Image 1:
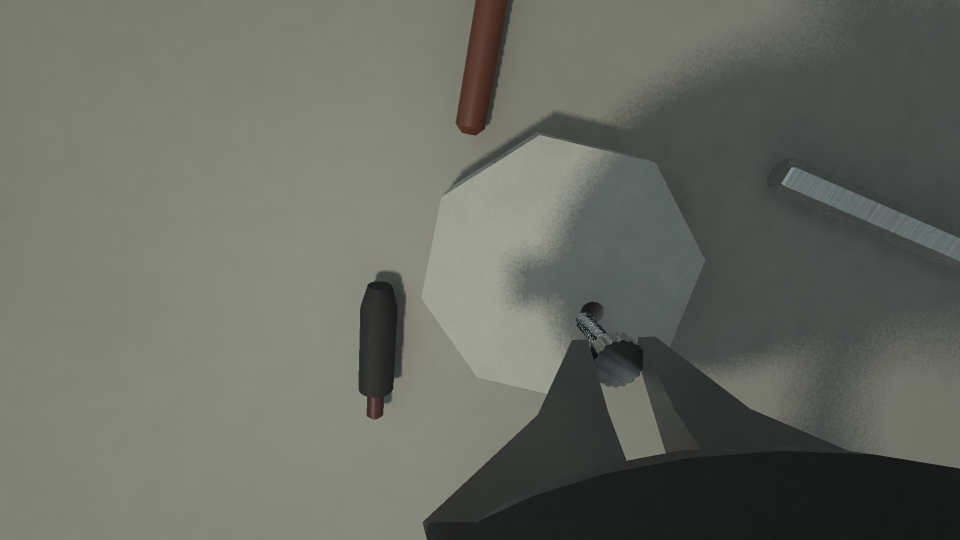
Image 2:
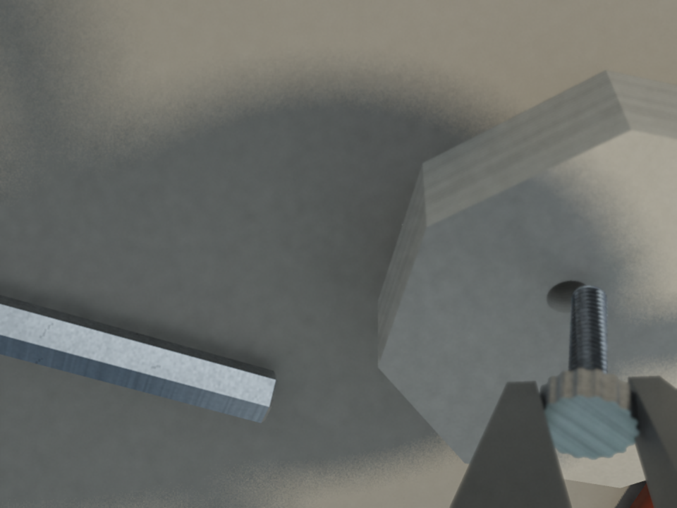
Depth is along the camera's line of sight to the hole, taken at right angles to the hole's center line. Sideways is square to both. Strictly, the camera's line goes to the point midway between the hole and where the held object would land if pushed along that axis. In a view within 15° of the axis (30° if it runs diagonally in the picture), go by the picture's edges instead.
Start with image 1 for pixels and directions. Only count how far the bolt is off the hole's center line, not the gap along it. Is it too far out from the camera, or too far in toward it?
Too far out from the camera, 1 mm.

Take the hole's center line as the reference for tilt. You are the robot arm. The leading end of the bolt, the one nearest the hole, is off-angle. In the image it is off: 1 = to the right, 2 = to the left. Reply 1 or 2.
2

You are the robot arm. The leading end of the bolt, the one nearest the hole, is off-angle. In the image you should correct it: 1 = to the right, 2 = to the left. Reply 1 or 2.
1

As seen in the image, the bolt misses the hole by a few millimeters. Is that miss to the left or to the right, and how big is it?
To the left, 3 mm

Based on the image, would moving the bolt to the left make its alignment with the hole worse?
Yes
